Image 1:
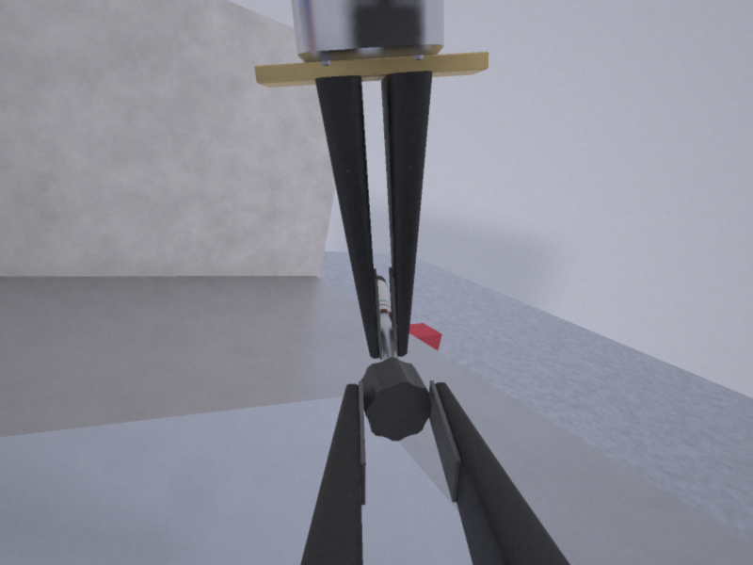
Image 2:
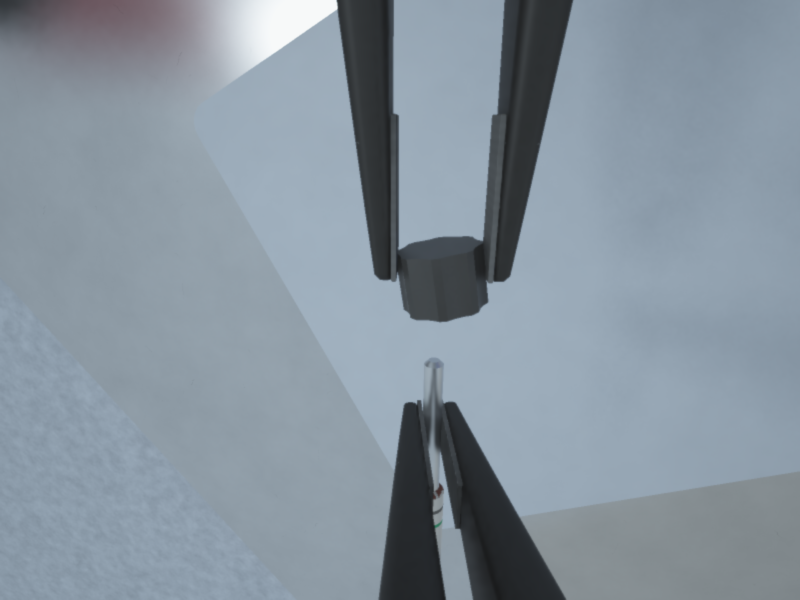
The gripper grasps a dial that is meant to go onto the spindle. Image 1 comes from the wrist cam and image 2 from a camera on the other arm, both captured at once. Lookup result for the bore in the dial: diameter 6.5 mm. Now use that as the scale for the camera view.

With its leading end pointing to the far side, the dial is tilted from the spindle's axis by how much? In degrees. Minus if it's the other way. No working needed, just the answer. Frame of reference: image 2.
1.1
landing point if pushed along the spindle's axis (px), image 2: (443, 363)

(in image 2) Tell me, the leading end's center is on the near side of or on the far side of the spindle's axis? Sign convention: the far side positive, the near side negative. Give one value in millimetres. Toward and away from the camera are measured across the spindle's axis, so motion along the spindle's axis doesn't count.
-2.3

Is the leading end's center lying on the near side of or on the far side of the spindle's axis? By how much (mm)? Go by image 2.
near side, 2.3 mm
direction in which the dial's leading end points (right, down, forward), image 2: [0.15, 0.93, 0.34]

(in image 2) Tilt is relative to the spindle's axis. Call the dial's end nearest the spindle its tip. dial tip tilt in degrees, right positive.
8.8

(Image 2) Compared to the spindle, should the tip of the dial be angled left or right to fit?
Left.
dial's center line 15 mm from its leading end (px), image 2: (439, 255)
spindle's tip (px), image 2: (434, 359)
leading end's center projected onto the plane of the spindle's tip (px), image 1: (385, 360)
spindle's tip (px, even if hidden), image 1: (391, 364)
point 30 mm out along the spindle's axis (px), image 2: (437, 266)
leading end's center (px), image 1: (388, 384)
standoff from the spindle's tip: 18.9 mm
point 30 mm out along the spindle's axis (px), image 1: (398, 407)
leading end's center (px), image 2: (445, 305)
